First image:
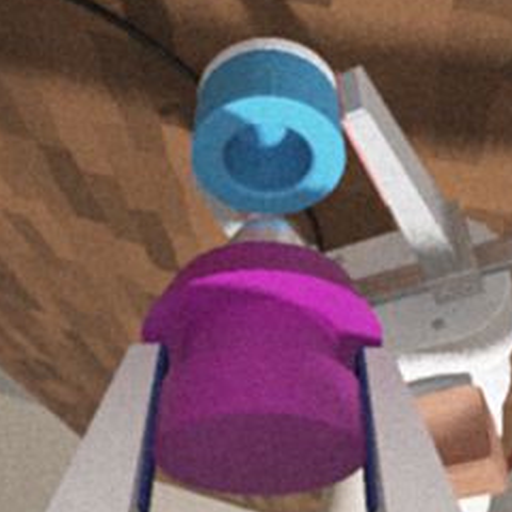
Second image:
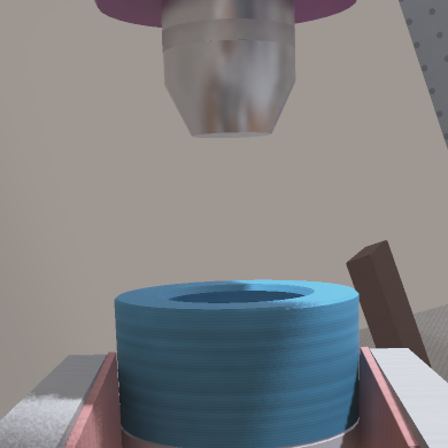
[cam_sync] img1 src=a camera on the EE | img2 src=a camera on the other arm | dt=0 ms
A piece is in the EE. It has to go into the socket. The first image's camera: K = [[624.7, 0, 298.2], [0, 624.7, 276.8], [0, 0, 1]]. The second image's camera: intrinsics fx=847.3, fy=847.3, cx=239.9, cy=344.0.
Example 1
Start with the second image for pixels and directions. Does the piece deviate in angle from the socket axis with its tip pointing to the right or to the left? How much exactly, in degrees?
0 deg
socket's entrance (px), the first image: (267, 162)
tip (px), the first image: (266, 234)
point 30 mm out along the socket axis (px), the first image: (265, 258)
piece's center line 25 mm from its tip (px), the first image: (263, 331)
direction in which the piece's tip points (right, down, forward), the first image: [-0.01, -0.79, 0.62]
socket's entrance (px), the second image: (236, 292)
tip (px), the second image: (231, 135)
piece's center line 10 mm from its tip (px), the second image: (229, 64)
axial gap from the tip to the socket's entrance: 23 mm
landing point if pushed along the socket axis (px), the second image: (236, 292)
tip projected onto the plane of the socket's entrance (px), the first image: (267, 162)
